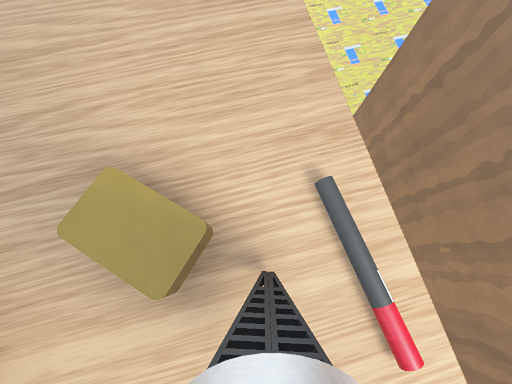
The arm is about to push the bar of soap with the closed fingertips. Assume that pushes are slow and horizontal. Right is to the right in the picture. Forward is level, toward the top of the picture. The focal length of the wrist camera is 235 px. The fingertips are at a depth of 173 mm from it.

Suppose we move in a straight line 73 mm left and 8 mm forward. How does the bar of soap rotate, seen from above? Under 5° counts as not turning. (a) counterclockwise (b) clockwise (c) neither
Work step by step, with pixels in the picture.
The push goes from [267, 275] to [169, 265].
In the picture, it goes mostly left.
The center of mass is at [140, 230].
The push's line passes below the center of mass.
Pushing left, below the center of mass, turns it clockwise.
Answer: b
